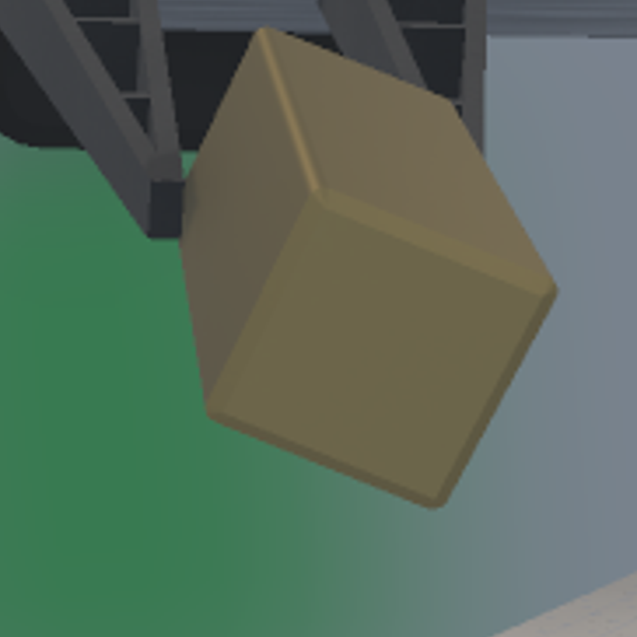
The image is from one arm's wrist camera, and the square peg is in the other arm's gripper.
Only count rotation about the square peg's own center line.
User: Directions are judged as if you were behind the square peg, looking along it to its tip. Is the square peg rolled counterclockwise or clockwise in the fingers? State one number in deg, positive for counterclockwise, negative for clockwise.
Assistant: 21.2
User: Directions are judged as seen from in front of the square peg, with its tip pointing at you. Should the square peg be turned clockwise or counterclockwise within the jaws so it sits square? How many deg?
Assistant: Counterclockwise, 21.2 deg
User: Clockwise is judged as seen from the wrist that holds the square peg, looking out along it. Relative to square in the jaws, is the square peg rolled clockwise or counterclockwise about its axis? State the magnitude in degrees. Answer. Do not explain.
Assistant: Counterclockwise, 21.2 deg
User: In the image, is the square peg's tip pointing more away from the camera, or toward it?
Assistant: Toward
